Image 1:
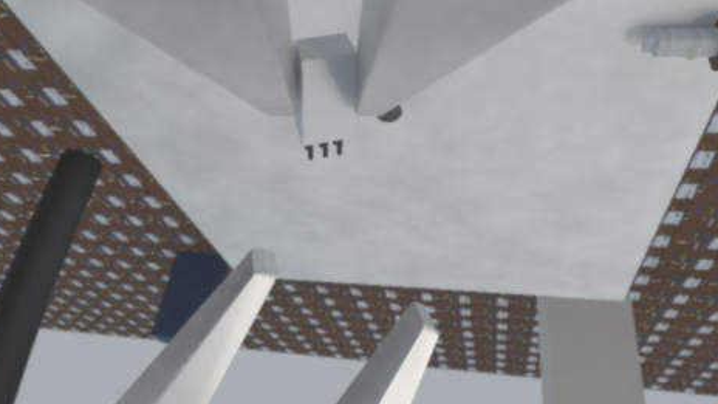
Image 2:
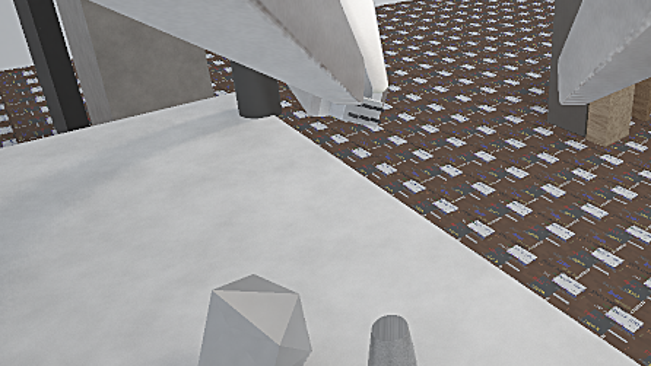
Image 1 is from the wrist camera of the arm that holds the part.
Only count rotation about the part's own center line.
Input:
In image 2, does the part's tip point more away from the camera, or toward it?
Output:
toward
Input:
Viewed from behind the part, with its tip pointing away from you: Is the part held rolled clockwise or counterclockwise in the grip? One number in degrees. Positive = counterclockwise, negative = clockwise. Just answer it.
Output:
15
